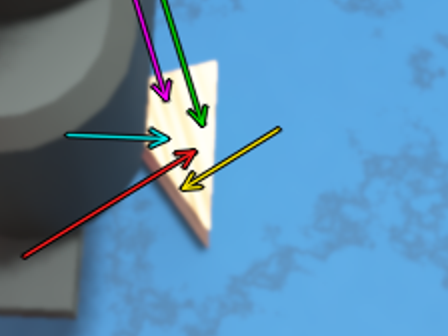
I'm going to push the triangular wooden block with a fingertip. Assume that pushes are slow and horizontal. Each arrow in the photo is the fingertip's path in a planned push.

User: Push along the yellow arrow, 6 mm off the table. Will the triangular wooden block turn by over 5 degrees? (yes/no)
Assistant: yes
